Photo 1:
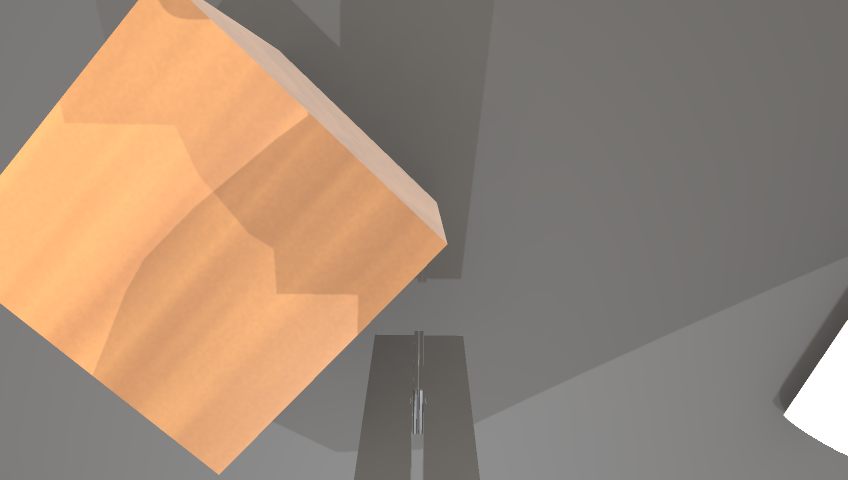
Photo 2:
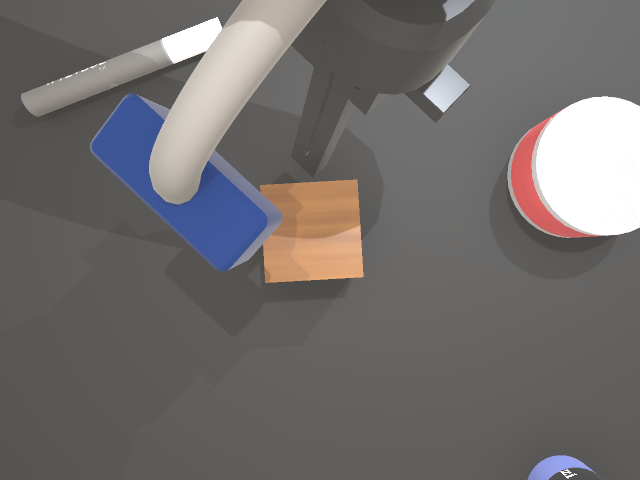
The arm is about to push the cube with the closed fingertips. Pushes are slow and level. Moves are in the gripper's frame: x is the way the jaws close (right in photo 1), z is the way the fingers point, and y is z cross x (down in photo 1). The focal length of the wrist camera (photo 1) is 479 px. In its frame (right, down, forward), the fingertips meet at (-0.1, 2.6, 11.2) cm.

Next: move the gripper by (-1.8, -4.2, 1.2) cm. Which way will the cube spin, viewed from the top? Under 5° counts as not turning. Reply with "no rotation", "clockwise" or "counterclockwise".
counterclockwise

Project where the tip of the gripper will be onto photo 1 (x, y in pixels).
(337, 160)

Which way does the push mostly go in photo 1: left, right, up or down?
up

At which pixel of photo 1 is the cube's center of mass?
(254, 221)

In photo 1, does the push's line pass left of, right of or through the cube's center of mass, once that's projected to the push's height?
Right of it
